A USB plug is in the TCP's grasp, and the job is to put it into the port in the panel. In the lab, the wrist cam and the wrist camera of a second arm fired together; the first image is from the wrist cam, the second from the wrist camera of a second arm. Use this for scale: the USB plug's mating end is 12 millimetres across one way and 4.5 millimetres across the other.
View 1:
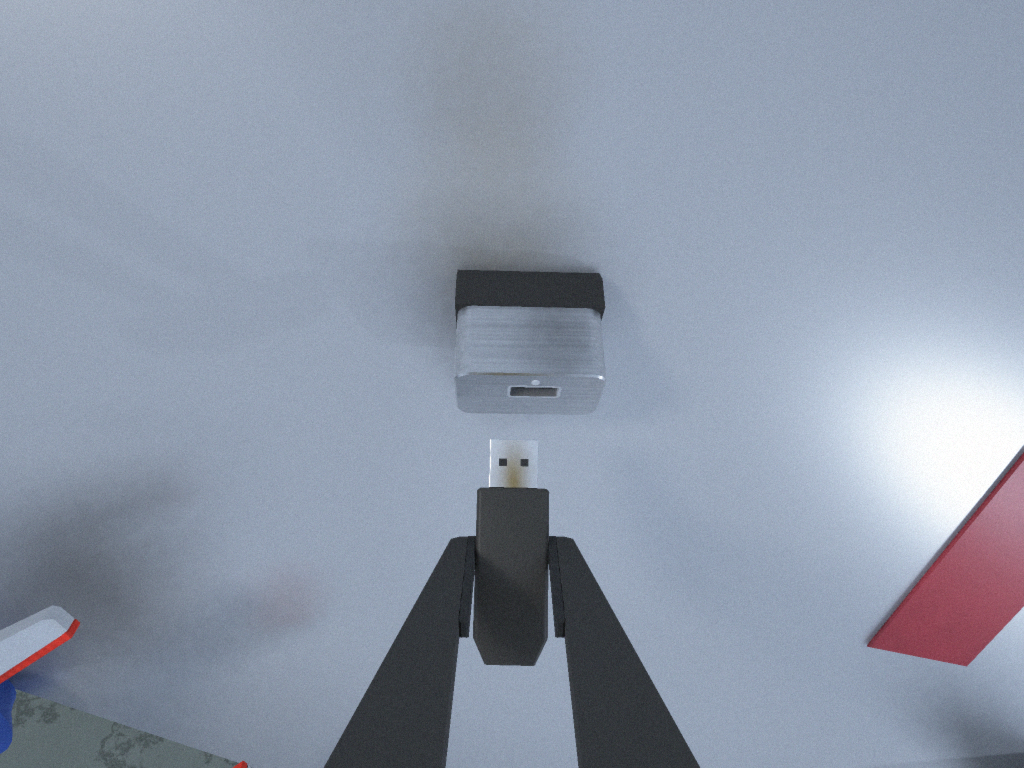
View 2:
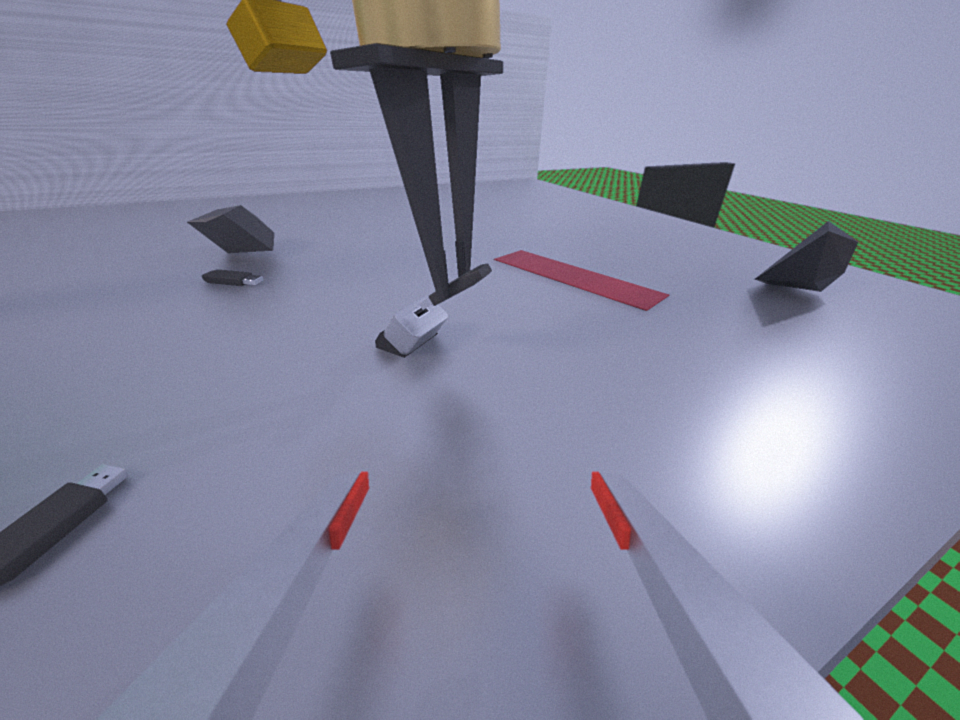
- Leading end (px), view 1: [514, 439]
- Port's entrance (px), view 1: [534, 391]
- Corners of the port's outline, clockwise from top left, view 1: [510, 386], [558, 387], [556, 396], [509, 395]
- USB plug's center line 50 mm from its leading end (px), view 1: [509, 651]
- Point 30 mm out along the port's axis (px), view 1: [536, 504]
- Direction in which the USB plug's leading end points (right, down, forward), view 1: [0.02, -0.99, 0.16]
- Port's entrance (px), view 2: [421, 311]
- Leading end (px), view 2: [426, 303]
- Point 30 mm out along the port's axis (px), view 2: [441, 282]
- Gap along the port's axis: 13.2 mm
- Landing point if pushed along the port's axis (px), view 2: [417, 315]
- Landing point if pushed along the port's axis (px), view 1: [514, 393]
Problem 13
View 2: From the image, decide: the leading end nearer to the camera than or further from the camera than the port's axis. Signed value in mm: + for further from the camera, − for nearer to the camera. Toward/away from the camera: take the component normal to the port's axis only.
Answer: -5.2
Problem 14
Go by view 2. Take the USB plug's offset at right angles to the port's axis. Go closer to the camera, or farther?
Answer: Farther.
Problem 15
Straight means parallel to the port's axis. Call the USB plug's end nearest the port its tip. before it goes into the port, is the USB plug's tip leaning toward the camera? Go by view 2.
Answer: no
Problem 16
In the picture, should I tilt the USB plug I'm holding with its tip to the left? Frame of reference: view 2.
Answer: No
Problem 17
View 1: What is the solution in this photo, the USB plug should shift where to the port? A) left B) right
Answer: B
